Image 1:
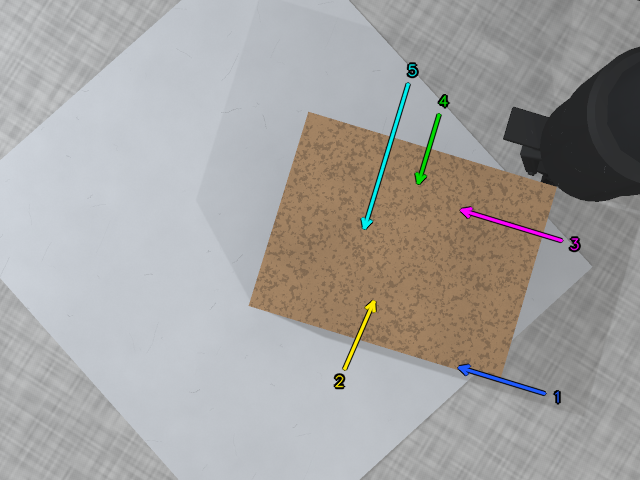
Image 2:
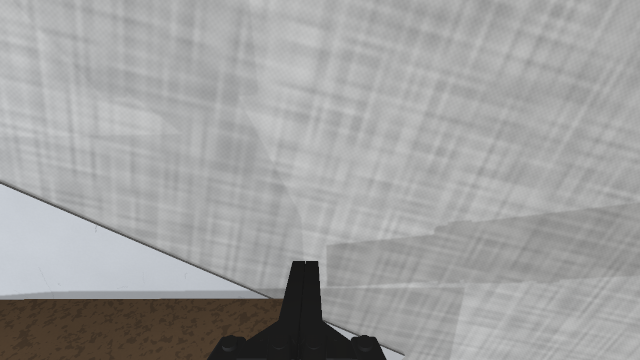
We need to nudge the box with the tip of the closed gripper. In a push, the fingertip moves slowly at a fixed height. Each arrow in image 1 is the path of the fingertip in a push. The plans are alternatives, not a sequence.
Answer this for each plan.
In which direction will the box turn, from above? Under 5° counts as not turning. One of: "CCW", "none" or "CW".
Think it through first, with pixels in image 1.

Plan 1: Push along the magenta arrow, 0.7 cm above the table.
Center of mass: (400, 247)
Path: (561, 240) to (462, 210)
Looking along the push, its line passes 3.8 cm right of the center of mass.
Pushing on the right turns it counterclockwise.
Answer: CCW

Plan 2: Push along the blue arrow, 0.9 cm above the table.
Center of mass: (400, 247)
Path: (544, 393) to (459, 367)
Looking along the push, its line passes 6.7 cm left of the center of mass.
Pushing on the left turns it clockwise.
Answer: CW
